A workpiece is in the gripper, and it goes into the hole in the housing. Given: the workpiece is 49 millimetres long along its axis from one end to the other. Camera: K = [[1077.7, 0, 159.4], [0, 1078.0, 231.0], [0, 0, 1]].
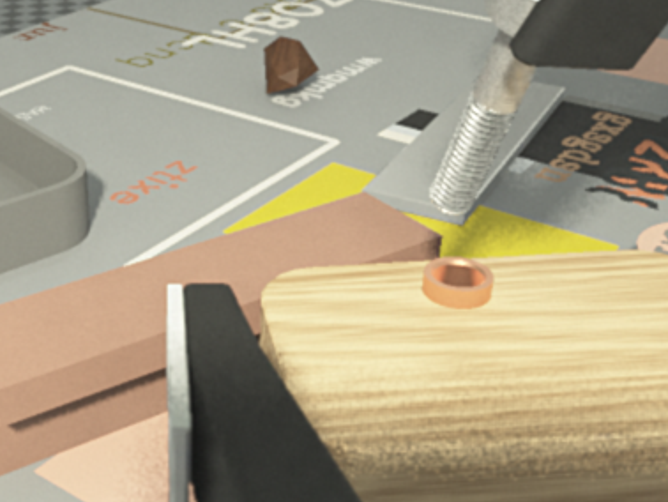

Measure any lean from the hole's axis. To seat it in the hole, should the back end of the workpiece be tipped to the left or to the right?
left

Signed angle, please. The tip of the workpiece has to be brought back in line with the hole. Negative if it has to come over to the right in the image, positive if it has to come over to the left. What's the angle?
-13°

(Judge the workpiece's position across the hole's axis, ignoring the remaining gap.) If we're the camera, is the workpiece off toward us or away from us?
toward us

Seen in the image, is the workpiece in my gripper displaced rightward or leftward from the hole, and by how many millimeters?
Leftward, 3.1 mm

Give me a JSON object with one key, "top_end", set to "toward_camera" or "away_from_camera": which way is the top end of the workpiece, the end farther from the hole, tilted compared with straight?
{"top_end": "toward_camera"}
